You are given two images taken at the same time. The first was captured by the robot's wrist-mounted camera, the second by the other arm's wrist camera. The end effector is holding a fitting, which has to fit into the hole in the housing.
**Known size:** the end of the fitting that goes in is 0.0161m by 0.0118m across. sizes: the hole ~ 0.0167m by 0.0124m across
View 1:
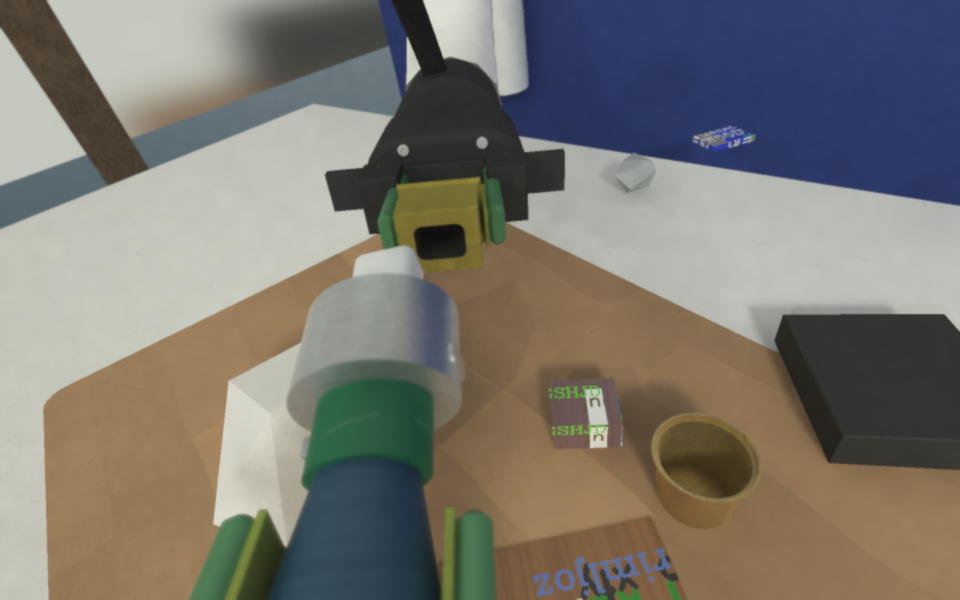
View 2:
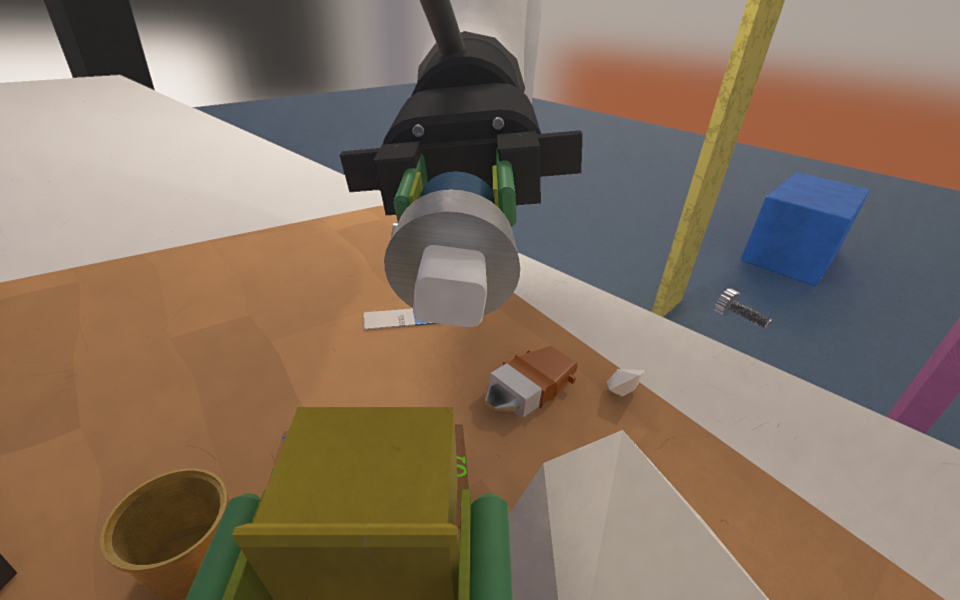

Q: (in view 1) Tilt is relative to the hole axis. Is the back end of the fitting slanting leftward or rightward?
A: It slants rightward.

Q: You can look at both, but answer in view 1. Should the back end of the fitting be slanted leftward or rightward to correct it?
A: It should be slanted leftward.

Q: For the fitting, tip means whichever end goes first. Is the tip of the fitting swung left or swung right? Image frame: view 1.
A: It's swung left.

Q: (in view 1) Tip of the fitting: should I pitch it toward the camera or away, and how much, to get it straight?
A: Away, 11°

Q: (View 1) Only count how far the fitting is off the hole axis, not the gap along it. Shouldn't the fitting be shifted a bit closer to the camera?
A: No

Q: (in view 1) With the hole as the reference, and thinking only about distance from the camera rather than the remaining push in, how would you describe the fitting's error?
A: Closer to the camera than the target

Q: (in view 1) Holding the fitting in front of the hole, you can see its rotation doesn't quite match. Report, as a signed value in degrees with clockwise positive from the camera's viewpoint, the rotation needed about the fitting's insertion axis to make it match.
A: +9 degrees

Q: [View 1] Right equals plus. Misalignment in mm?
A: -13.4 mm

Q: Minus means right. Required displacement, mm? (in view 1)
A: -13.4 mm

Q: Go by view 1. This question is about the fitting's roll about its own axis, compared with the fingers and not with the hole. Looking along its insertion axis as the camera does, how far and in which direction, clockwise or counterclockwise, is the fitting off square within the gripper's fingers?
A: It's 13° counterclockwise off square in the fingers.

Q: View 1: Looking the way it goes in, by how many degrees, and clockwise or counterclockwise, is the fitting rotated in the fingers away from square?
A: It's rotated 13° counterclockwise away from square.

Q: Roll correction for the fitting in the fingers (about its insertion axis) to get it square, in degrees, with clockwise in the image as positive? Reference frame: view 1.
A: 13°
